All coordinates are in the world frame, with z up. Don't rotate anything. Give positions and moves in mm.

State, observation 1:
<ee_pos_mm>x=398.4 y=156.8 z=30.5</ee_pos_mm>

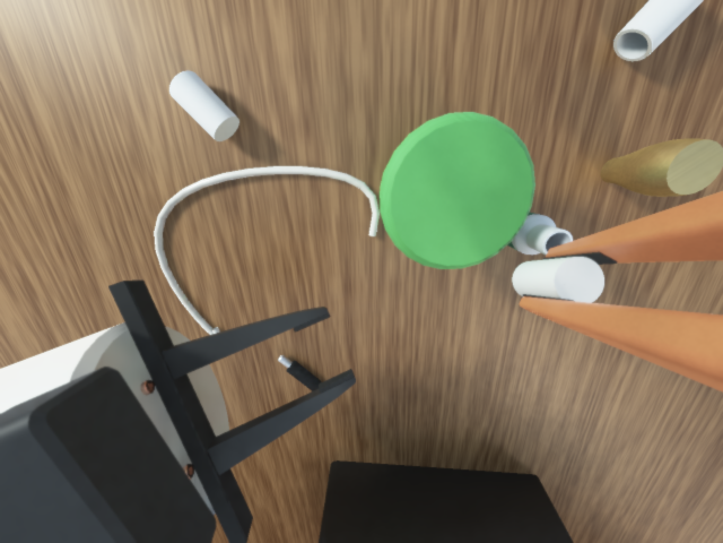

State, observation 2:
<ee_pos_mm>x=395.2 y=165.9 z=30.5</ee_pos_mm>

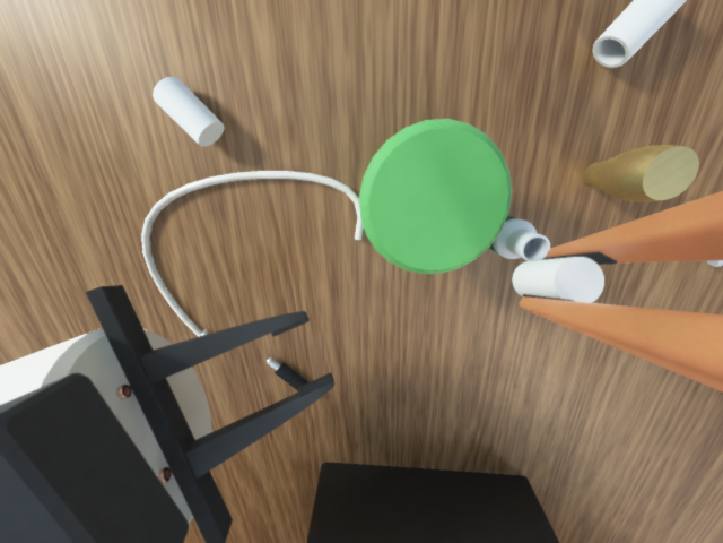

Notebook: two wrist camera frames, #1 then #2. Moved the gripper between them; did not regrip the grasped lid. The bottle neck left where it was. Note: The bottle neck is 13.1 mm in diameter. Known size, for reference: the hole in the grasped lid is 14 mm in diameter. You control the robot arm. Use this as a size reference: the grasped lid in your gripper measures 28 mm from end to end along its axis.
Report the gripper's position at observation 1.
x=398.4 y=156.8 z=30.5
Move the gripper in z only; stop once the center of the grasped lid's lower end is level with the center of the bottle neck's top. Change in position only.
x=0.0 y=0.0 z=-4.1
